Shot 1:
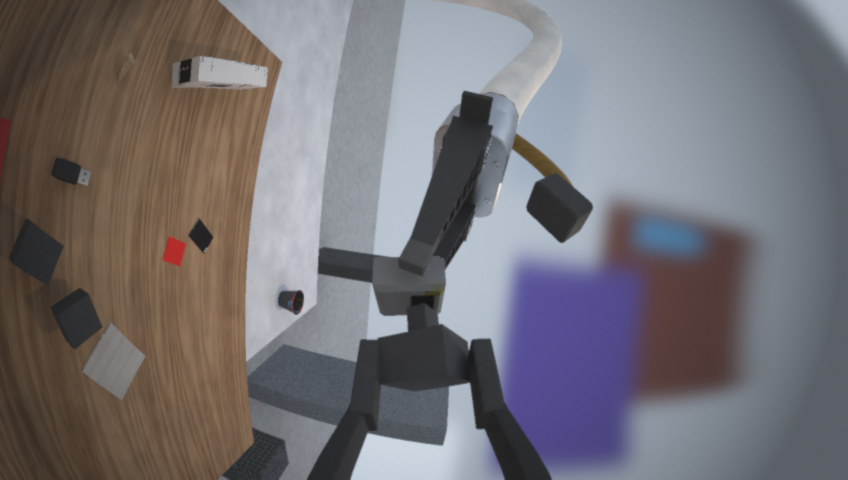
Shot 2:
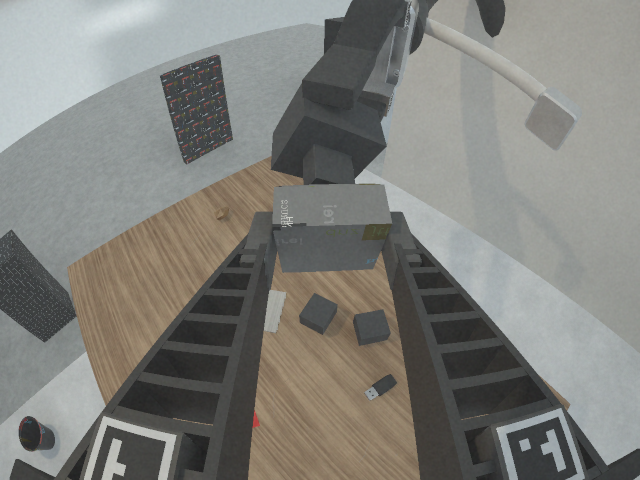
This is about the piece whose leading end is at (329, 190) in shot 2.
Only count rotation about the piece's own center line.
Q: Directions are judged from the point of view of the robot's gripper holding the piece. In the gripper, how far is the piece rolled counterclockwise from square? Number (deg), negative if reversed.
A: 26.6
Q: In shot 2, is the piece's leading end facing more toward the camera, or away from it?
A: Toward
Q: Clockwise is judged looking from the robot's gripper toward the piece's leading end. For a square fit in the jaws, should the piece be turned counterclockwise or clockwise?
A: Clockwise
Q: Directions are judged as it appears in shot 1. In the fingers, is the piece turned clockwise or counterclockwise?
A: Counterclockwise
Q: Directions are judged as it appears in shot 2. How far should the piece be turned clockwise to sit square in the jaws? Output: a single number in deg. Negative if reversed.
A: -26.6
